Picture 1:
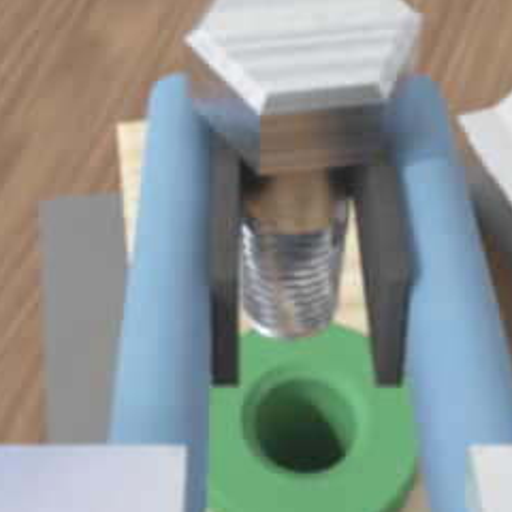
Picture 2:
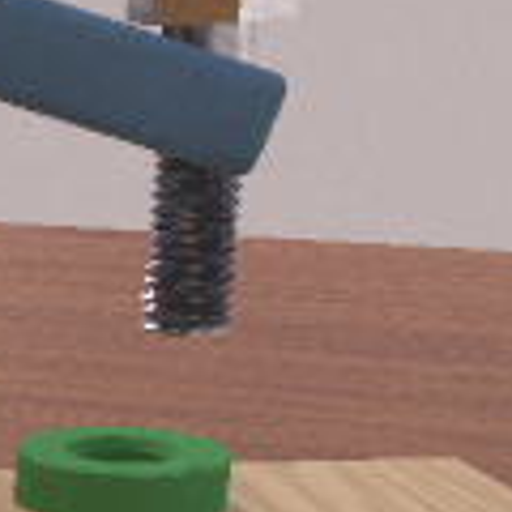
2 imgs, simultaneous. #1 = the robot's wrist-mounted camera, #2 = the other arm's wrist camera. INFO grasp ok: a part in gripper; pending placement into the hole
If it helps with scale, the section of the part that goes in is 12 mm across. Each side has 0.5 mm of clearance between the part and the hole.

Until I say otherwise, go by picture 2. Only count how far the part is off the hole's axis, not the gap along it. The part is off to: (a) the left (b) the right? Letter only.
b
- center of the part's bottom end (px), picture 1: [289, 298]
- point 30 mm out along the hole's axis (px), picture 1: [315, 285]
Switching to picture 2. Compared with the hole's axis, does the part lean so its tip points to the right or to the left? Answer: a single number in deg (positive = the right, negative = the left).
2
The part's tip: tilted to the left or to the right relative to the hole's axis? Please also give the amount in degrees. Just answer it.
2° right
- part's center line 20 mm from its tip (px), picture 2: [197, 175]
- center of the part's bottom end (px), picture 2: [185, 328]
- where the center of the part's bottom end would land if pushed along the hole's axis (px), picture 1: [285, 367]
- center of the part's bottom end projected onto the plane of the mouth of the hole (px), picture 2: [172, 445]
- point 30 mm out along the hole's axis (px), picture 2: [147, 226]
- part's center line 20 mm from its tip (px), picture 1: [294, 203]
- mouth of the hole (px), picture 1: [305, 418]
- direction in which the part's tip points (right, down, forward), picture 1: [0.00, 0.65, 0.76]
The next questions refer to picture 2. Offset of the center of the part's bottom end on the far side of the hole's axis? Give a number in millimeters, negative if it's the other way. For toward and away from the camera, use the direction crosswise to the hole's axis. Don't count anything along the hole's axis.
3.5
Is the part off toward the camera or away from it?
away
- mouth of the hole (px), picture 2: [123, 449]
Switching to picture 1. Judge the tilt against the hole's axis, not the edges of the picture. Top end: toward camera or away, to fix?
away
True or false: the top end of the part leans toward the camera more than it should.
True
